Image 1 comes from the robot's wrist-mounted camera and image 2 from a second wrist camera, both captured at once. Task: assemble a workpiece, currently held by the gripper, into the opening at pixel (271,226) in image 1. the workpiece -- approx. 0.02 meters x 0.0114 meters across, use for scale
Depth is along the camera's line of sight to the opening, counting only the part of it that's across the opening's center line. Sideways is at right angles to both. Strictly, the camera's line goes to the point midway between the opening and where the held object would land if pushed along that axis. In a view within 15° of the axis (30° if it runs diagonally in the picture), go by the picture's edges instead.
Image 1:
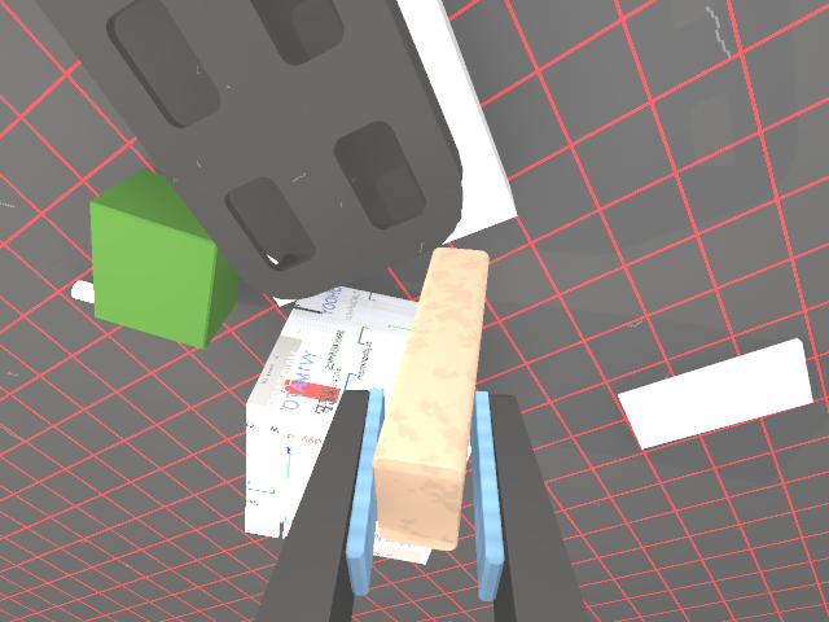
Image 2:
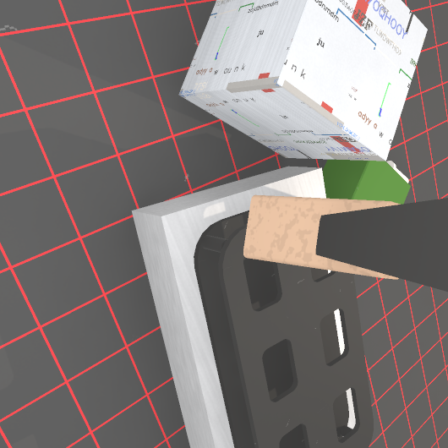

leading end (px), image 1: [458, 289]
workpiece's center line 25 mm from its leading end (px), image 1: [443, 371]
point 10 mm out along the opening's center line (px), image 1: [257, 245]
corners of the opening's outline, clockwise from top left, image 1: [219, 196], [269, 172], [321, 255], [273, 274]
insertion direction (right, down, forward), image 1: [0.07, -0.56, 0.82]
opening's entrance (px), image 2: [321, 252]
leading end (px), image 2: [259, 227]
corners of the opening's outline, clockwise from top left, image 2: [304, 230], [330, 220], [338, 272], [313, 284]
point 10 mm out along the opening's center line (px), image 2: [339, 255]
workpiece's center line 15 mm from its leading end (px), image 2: [294, 231]
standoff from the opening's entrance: 16 mm
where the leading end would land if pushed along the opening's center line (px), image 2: [231, 222]
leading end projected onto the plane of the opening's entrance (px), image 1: [458, 253]

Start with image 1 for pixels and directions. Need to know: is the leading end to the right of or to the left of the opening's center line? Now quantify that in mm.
44 mm right

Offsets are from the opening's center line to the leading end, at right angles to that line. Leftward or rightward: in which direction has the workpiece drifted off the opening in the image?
Rightward

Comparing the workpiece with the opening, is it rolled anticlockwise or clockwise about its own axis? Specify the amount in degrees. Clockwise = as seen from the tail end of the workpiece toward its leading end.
25° clockwise

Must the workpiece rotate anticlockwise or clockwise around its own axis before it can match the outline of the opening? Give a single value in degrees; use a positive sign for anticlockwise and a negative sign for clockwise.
25

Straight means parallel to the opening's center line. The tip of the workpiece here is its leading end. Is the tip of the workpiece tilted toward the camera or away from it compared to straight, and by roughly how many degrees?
Toward the camera, 5°

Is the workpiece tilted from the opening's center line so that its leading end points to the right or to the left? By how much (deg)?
5° right

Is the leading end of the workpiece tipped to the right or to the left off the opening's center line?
right
